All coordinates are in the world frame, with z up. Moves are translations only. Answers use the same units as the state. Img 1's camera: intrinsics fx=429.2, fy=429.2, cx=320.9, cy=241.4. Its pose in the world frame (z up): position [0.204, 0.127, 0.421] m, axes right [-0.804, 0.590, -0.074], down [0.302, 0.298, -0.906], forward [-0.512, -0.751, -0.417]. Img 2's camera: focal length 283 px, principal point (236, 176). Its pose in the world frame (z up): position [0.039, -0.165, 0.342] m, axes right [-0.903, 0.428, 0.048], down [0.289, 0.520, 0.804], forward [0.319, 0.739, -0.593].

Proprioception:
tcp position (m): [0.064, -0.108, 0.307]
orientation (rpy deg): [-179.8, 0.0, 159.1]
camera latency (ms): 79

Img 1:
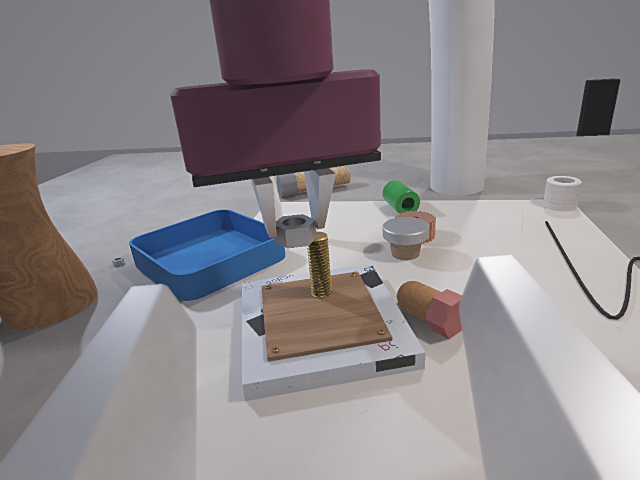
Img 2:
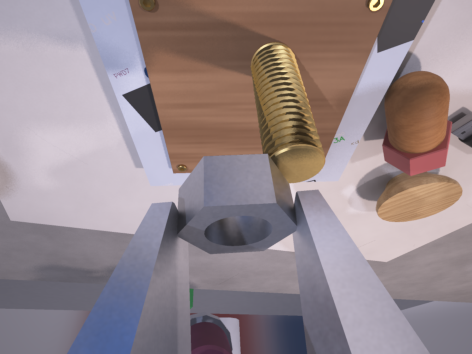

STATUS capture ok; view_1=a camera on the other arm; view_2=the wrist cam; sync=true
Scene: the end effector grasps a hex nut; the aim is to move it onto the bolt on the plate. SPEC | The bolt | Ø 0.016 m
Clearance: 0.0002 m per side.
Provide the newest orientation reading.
[-179.8, 0.0, 159.1]
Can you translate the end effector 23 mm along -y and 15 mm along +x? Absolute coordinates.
[0.079, -0.131, 0.307]
